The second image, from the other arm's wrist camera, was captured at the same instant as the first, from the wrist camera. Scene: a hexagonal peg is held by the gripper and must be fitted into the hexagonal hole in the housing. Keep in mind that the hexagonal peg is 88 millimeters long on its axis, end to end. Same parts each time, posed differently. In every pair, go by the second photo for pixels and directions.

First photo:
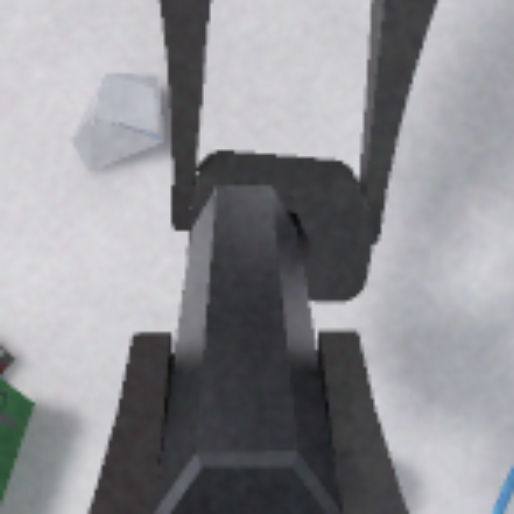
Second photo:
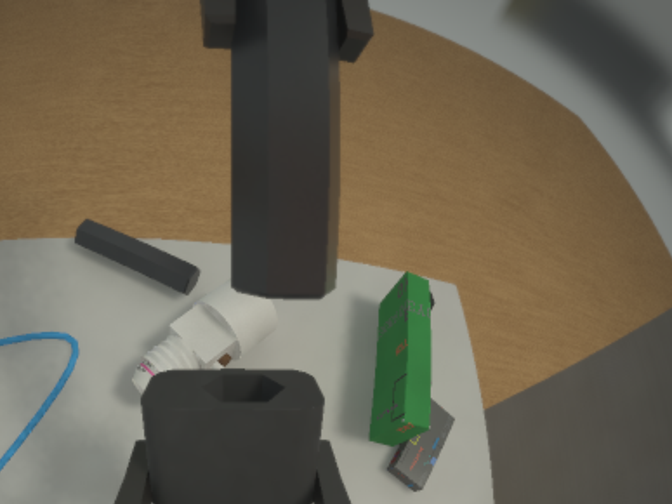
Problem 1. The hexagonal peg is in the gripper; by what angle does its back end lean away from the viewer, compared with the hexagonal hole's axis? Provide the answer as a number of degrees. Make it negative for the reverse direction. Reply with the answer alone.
0

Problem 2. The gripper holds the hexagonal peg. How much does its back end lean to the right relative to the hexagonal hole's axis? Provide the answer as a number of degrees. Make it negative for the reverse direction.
0

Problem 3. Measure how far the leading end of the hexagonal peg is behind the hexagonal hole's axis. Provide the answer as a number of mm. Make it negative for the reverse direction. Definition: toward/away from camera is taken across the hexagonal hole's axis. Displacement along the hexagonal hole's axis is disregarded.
-15

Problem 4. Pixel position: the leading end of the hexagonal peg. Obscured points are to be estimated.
[284, 292]

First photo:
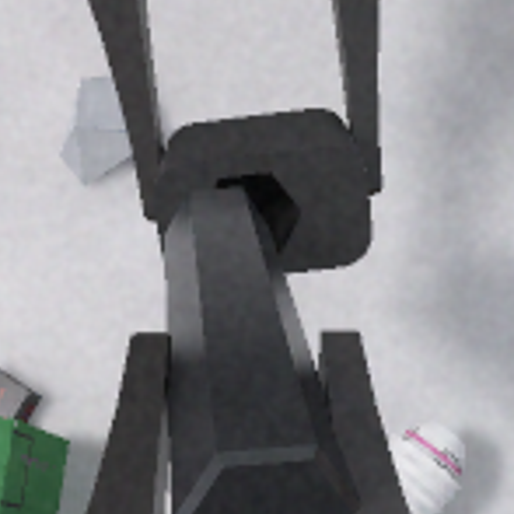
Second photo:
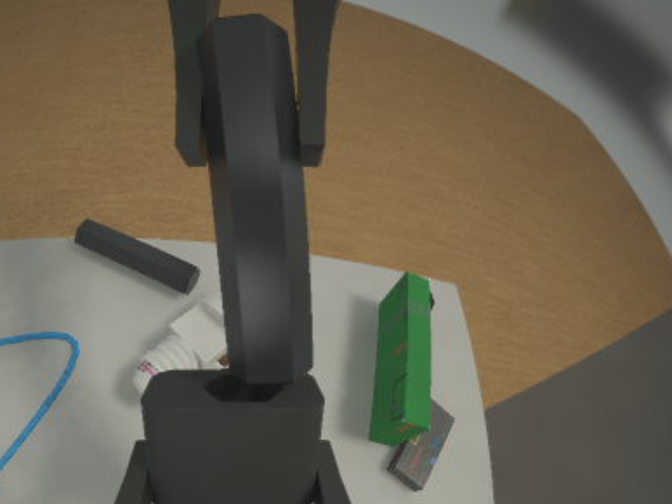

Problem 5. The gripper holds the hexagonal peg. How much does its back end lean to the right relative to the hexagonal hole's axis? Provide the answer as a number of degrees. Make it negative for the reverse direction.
-5

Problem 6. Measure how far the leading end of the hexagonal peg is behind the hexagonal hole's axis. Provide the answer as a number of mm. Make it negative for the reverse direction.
1

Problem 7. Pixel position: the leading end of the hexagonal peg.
[271, 373]

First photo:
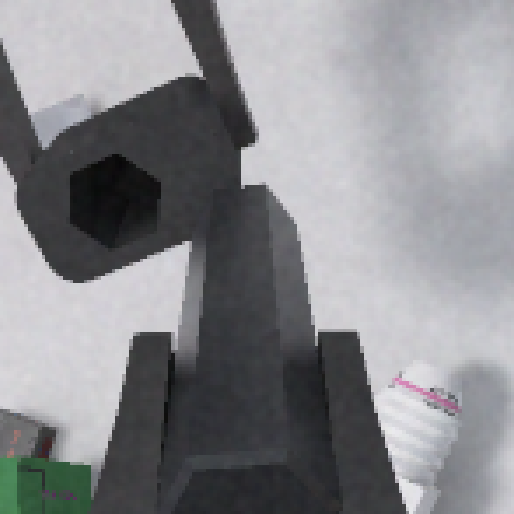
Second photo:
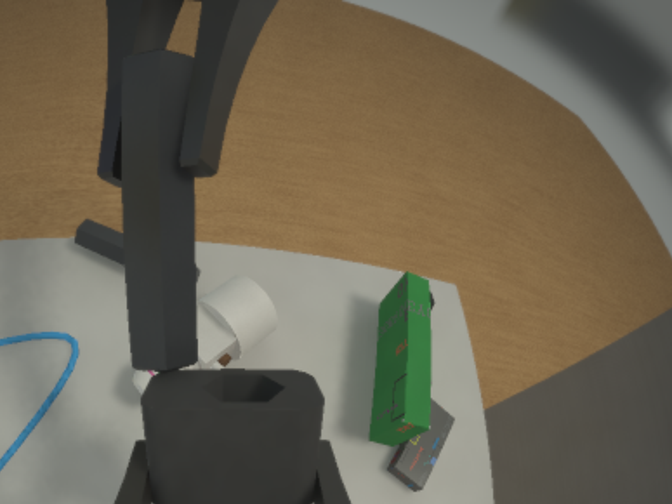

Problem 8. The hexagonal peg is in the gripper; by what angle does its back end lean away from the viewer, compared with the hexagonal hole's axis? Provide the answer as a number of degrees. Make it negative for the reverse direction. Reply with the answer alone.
0

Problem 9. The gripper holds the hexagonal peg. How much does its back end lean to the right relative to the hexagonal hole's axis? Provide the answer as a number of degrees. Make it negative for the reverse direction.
0

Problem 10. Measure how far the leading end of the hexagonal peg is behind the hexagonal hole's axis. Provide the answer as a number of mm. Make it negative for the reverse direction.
17

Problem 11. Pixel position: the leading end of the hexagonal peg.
[164, 362]

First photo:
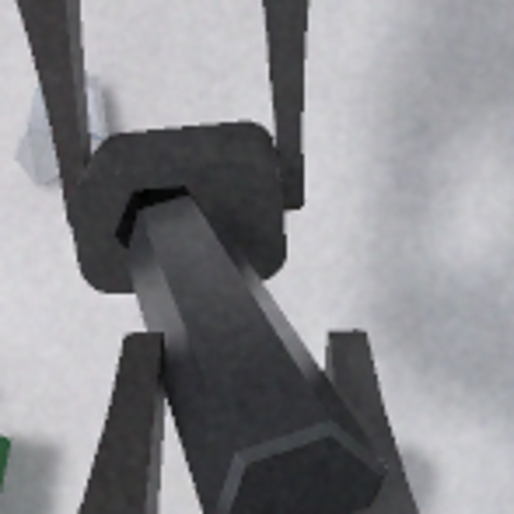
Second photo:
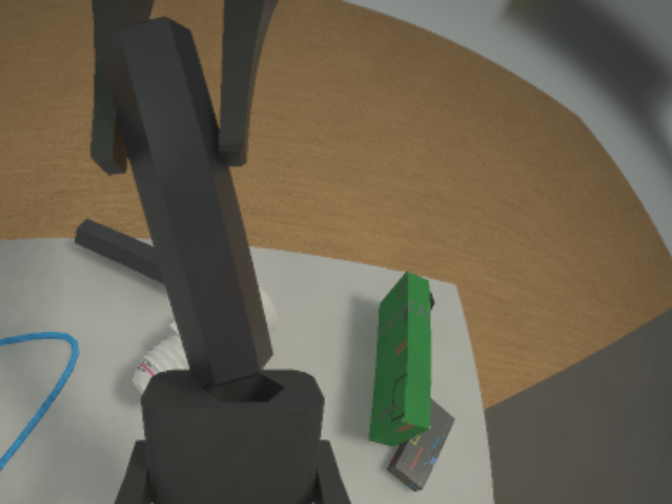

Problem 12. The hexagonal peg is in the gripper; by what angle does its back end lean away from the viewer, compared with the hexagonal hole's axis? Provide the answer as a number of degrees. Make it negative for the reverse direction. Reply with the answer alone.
-2

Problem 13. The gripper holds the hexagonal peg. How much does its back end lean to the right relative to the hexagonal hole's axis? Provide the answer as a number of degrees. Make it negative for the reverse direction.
-14

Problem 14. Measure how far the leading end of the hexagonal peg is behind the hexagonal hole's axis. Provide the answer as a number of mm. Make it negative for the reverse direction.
1

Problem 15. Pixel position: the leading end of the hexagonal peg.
[233, 369]

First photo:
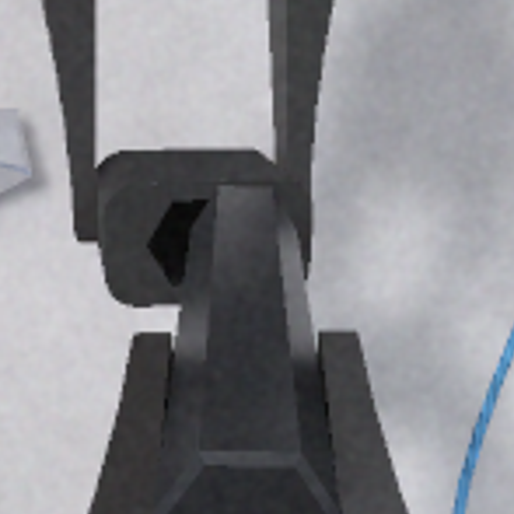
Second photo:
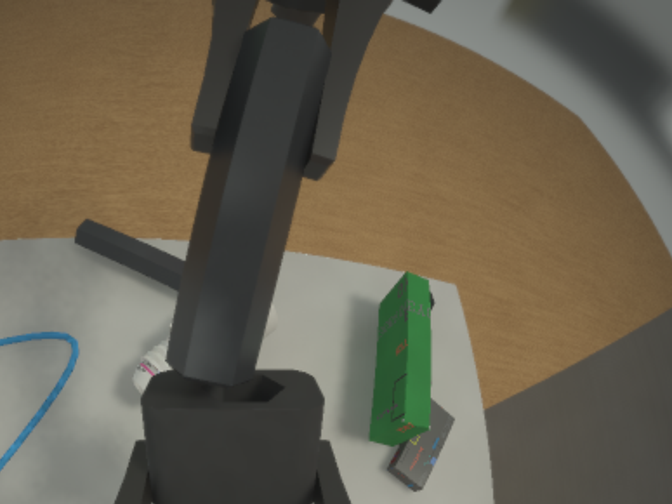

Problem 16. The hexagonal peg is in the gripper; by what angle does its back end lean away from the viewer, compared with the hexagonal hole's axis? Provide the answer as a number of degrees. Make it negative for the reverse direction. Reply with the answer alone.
5

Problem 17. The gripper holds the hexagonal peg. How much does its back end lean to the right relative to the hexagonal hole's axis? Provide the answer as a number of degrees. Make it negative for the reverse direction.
13

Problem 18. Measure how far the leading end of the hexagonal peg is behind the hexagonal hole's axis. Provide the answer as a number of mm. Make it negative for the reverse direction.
-5

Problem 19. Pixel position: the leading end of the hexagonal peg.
[208, 374]
